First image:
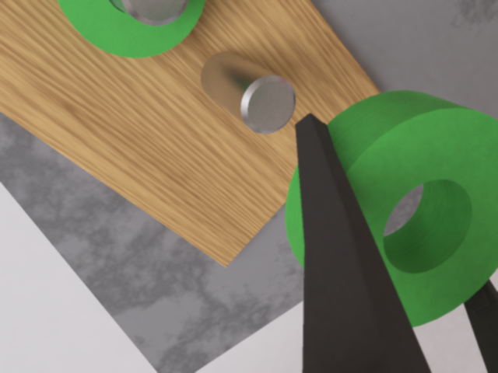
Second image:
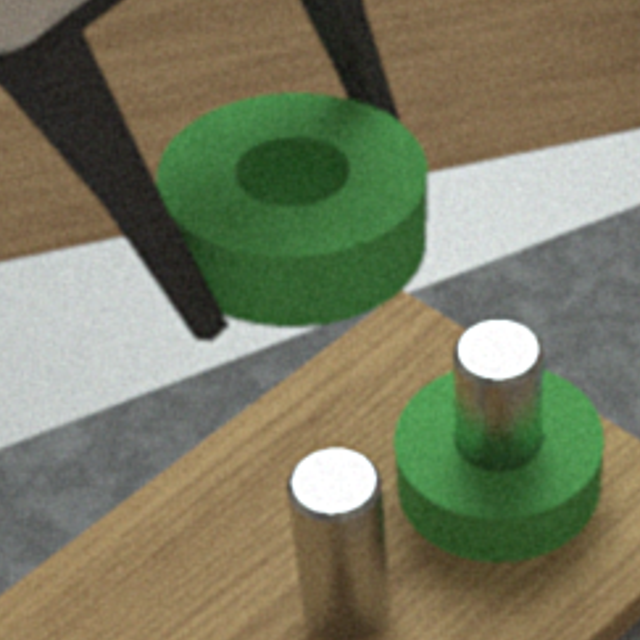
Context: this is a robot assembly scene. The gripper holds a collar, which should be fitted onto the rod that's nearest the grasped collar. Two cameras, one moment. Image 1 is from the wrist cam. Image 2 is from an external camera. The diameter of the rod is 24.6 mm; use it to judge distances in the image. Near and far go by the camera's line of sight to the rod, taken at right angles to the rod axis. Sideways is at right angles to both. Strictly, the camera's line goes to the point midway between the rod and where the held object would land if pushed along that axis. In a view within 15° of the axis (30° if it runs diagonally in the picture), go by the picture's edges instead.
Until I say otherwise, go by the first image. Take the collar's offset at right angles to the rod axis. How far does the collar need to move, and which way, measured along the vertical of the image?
4.0 mm toward the top

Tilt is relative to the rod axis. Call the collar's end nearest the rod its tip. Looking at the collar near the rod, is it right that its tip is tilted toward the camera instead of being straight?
No
